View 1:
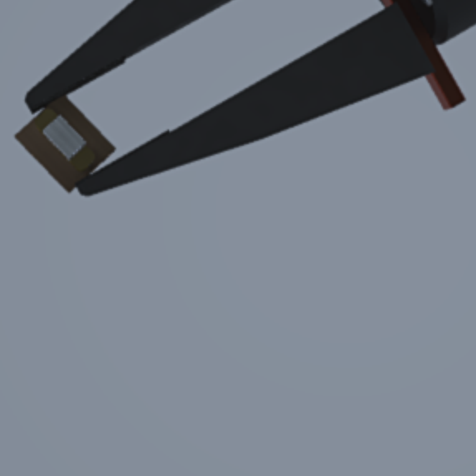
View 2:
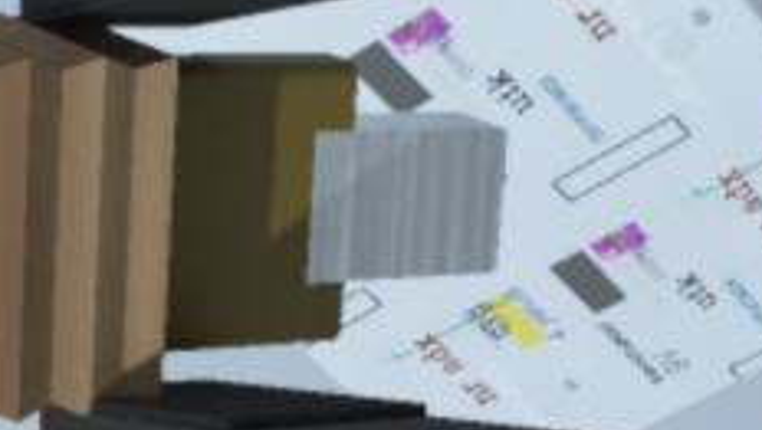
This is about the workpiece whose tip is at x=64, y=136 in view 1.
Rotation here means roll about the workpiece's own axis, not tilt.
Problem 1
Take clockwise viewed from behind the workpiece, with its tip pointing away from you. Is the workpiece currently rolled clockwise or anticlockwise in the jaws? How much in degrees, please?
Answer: 13 degrees clockwise
